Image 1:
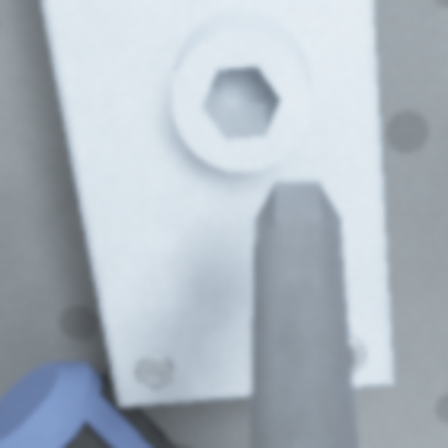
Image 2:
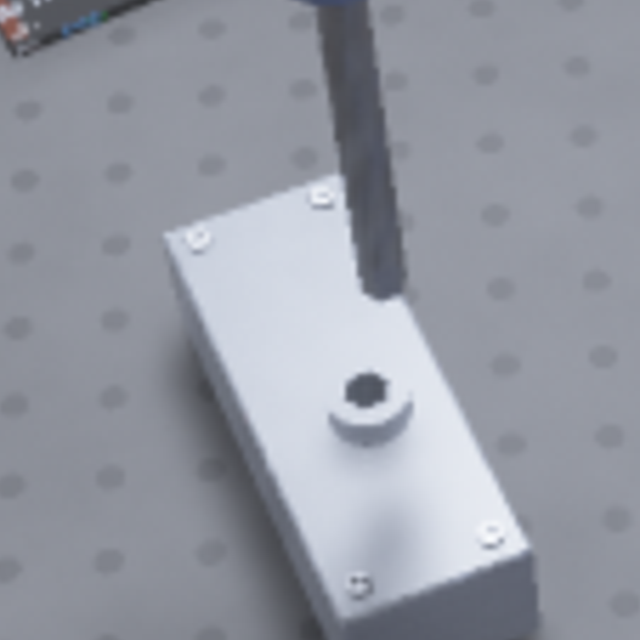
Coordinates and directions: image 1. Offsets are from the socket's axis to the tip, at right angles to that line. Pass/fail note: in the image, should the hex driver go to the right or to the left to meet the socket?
To the left
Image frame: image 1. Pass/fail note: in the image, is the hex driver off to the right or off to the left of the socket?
Off to the right
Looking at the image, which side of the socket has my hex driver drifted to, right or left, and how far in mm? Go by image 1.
Right, 5.8 mm
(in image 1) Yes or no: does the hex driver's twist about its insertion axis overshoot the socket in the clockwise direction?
Yes
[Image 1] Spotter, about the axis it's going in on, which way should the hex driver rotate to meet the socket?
Counterclockwise
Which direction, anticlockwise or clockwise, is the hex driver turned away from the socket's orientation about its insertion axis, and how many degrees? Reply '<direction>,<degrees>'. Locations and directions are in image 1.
clockwise,4
